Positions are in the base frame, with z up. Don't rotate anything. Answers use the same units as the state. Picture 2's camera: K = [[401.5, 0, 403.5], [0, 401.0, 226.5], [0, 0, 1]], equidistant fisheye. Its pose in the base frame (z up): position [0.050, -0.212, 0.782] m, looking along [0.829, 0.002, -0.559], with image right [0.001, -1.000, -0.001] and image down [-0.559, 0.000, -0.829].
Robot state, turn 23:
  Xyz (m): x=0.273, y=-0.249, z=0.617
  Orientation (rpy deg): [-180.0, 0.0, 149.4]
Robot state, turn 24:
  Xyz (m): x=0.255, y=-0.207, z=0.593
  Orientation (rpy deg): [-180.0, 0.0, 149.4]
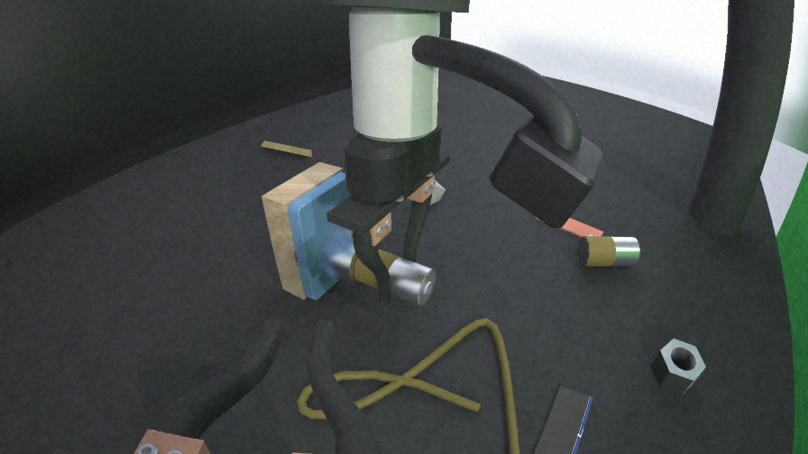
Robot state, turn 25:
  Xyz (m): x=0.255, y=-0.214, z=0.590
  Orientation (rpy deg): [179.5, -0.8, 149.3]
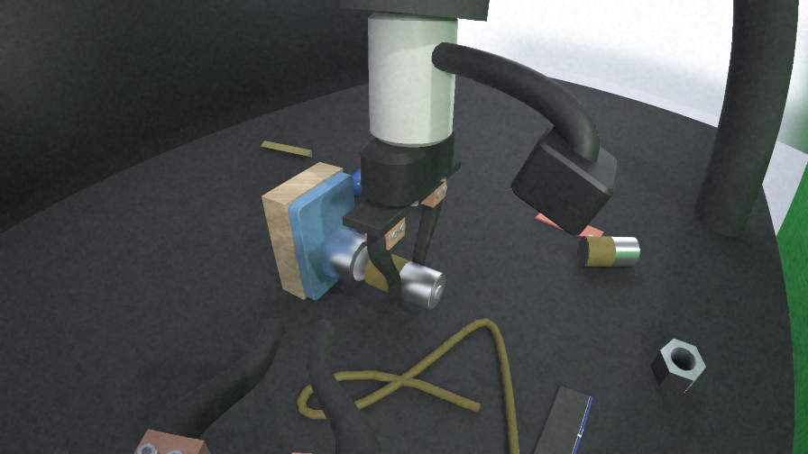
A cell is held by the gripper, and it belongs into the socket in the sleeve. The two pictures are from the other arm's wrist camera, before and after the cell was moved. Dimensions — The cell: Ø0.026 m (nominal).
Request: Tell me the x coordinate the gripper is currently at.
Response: 0.255
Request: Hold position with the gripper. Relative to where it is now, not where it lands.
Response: x=0.000, y=0.000, z=0.000
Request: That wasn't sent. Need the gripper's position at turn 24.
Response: x=0.255, y=-0.207, z=0.593
